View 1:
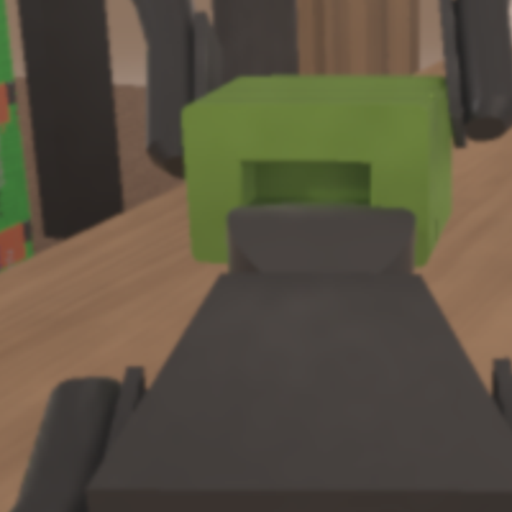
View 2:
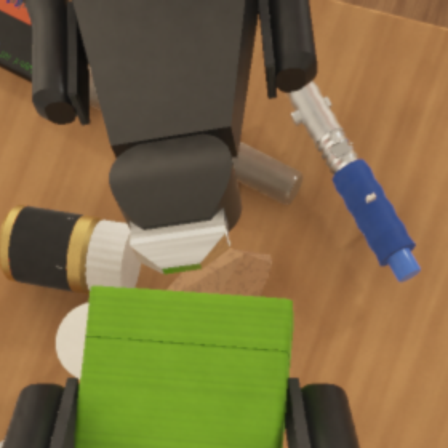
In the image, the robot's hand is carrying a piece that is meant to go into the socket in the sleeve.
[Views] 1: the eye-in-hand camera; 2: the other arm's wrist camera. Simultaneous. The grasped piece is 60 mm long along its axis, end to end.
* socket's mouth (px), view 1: (305, 186)
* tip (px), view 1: (322, 211)
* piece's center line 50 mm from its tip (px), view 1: (318, 481)
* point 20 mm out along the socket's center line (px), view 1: (265, 227)
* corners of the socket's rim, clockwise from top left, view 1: (240, 162), (370, 163), (371, 210), (242, 208)
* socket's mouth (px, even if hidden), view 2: (197, 307)
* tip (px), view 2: (181, 268)
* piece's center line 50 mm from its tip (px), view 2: (167, 17)
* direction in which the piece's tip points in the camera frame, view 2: [0.06, 0.94, -0.34]
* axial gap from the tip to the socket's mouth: 6.2 mm
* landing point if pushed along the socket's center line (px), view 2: (178, 307)
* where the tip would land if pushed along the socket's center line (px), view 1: (332, 199)

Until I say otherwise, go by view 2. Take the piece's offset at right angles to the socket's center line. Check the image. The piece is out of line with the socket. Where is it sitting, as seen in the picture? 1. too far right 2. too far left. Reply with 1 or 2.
2

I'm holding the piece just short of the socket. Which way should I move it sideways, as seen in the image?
Right.

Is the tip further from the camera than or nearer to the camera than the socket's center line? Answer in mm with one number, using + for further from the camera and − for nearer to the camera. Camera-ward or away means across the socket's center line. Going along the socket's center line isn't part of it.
+1.9

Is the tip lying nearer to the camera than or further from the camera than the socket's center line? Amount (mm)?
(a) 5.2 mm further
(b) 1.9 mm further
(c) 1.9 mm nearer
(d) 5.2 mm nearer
b

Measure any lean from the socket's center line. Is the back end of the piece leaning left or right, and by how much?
Left, 8°

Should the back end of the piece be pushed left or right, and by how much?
Right, 8°

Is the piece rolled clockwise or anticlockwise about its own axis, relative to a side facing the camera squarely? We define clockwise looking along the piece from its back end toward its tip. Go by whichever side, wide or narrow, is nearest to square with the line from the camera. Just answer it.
clockwise

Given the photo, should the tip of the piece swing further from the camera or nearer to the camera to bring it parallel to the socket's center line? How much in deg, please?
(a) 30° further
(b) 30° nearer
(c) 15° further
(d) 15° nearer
c

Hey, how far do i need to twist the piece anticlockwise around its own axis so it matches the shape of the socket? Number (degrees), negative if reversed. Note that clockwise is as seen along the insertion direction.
+4

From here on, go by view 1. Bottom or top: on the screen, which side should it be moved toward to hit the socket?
top

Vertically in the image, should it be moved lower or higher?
Higher
